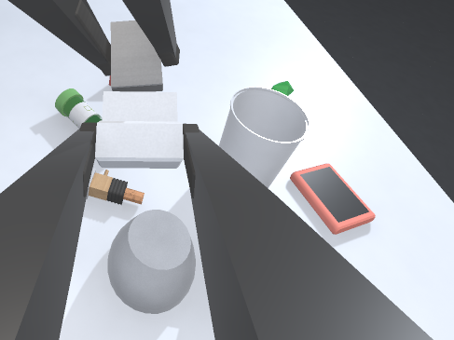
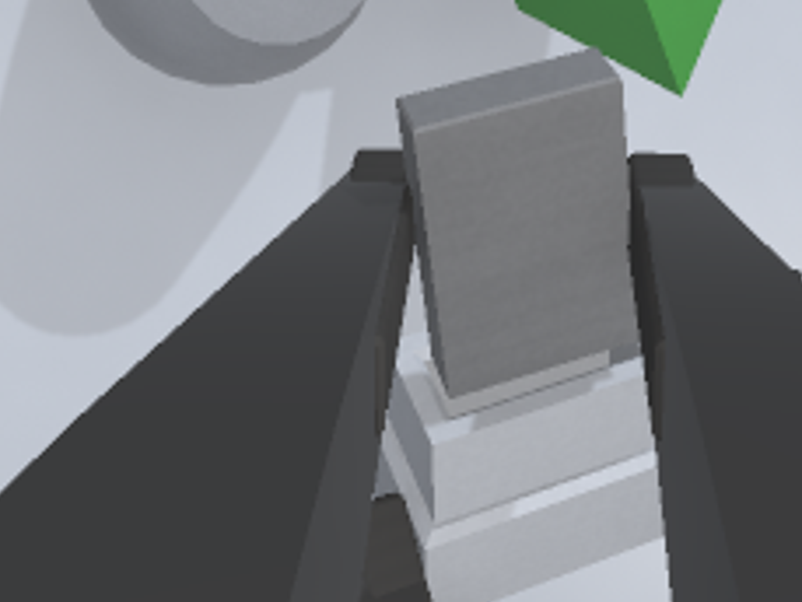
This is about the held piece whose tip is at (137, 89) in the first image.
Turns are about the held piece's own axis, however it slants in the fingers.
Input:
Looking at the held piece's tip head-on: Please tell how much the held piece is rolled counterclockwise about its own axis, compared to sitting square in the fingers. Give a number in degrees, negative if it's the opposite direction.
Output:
-20
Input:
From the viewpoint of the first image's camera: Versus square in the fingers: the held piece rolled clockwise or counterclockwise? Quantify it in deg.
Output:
20° clockwise
